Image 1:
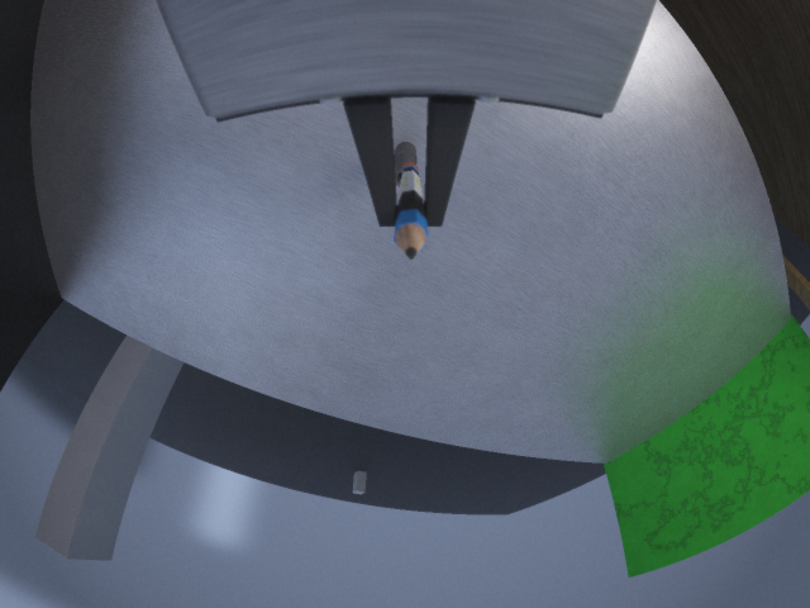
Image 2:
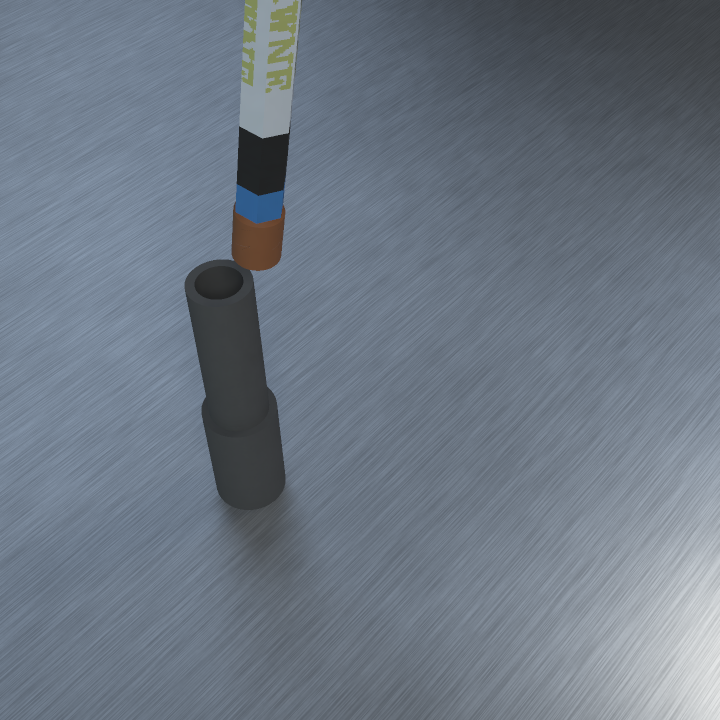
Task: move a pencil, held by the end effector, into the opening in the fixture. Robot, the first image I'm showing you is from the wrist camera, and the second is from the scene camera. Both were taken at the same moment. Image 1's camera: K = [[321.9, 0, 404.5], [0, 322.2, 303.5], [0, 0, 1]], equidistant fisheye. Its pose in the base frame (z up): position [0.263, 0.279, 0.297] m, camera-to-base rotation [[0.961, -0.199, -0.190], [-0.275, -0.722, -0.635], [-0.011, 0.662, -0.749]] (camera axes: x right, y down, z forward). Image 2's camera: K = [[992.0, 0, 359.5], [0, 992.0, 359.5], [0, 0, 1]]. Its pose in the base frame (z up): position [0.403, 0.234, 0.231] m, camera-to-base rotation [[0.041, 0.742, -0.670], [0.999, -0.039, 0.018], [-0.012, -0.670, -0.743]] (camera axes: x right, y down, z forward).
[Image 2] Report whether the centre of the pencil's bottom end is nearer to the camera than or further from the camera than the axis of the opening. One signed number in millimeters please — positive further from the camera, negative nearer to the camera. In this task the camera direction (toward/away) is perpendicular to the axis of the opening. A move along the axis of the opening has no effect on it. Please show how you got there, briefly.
Image 2: leading end at [256, 256], opening at [218, 282]
Image 1: leading end at [409, 169], opening at [404, 178]
Let g be the gap along the axis, d the offset away from image 2's camera, and s the offset to the right in image 2
s ≈ 8.8 mm
In image 2 it looks 4.3 mm out along the axis: 0.73 g + 0.68 d - 0.02 s = 4.3
In image 1 it looks 3.1 mm across the axis (right is positive): -0.9 d - 0.43 s = 3.1
Solving: g = 13.3 mm, d = -7.6 mm
So: -7.6
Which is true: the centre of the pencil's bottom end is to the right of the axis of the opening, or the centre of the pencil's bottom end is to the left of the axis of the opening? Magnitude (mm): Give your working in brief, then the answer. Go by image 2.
Leading end at [256, 256], opening at [218, 282]
Gap along the axis ≈ 13.1 mm
Pushed straight in, it lands at [261, 300]
Its miss has a component of 39.6 px to the right
Scale that way ≈ 4.52 px/mm
Offset = 39.6 / 4.52 = 8.8 mm
So: 8.8 mm right
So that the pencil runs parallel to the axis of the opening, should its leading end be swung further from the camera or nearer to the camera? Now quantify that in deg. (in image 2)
3° nearer
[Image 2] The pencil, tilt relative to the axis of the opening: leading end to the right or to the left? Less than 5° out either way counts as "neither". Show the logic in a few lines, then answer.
Leading end at [256, 256]
50 mm back along its center line: [270, 48]
If it were straight, that would be at [230, 40]
The difference has a component of 38.7 px to the right
At about 5.79 px/mm, that's 38.7 / 5.79 = 6.7 mm
Its rear end leans asin(6.7 / 50) = 8° that way, so its leading end points to the left
So: Left
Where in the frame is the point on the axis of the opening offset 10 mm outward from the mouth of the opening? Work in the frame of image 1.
[404, 183]
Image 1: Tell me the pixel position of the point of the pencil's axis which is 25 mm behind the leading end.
[409, 175]
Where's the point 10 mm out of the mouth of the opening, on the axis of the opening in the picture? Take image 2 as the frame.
[213, 249]
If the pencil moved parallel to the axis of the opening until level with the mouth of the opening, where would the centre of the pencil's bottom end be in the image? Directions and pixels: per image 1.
[409, 163]
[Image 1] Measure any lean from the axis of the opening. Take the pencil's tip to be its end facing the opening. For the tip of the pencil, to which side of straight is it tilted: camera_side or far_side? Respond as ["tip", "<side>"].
["tip", "far_side"]
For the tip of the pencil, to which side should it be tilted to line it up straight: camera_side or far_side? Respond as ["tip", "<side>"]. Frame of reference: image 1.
["tip", "camera_side"]
